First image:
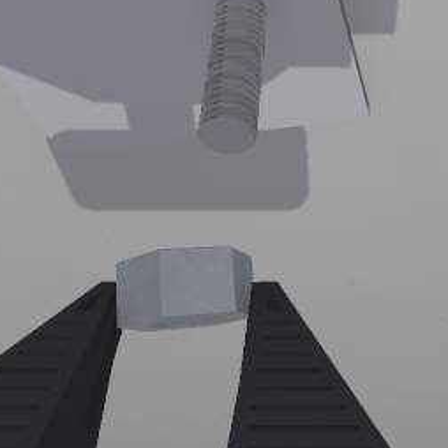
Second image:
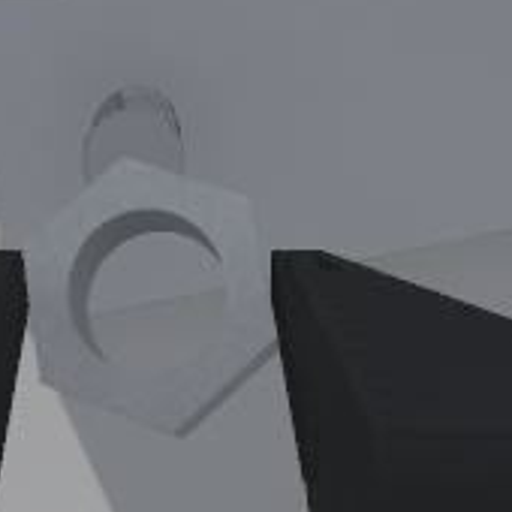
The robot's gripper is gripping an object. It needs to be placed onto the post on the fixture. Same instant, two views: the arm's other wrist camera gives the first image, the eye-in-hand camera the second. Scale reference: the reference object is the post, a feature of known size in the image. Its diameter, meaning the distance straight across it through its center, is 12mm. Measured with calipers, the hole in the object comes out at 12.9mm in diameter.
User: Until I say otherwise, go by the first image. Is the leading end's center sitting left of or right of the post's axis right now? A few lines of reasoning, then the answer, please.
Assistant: Leading end at (185, 259), post at (226, 138)
Gap along the axis ≈ 32.5 mm
Pushed straight on, it lands at (207, 109)
Its miss has a component of 23.3 px left
Scale that way ≈ 5.18 px/mm
Offset = 23.3 / 5.18 = 4.5 mm
Answer: Left
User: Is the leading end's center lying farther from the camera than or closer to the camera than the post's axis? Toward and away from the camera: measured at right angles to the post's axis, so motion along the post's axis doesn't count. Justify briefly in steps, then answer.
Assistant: Leading end at (185, 259), post at (226, 138)
Gap along the axis ≈ 32.5 mm
Pushed straight on, it lands at (207, 109)
Its miss has a component of 25.7 px closer to the camera
Scale that way ≈ 3.22 px/mm
Offset = 25.7 / 3.22 = 8.0 mm
Answer: Closer
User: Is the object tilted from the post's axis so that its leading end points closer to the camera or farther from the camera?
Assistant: Closer
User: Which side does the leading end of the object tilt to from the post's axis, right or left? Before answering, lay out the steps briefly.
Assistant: Leading end at (185, 259)
10 mm back along its center line: (188, 320)
If it were straight, that would be at (177, 315)
The difference has a component of 11.7 px right
At about 6.4 px/mm, that's 11.7 / 6.4 = 1.8 mm
Its tail end leans asin(1.8 / 10) = 10° that way, so its leading end points left
Answer: Left
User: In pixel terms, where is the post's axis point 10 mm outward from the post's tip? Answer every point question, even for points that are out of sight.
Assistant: (222, 178)
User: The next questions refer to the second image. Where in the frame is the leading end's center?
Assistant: (160, 305)
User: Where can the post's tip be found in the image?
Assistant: (133, 159)
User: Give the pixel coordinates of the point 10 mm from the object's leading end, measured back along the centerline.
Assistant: (146, 289)
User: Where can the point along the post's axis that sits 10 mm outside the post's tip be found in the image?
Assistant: (131, 171)
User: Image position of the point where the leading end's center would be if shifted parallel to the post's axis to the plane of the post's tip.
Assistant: (158, 238)
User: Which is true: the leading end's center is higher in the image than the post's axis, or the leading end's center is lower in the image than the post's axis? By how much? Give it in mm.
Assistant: 8.7 mm lower
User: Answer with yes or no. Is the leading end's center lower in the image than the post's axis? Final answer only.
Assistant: Yes
